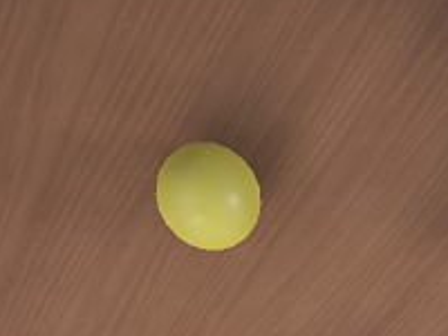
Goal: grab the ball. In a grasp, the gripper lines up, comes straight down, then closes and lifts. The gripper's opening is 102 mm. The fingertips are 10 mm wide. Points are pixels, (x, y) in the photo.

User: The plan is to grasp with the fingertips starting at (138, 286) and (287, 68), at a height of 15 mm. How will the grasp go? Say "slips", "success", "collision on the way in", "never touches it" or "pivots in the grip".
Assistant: success
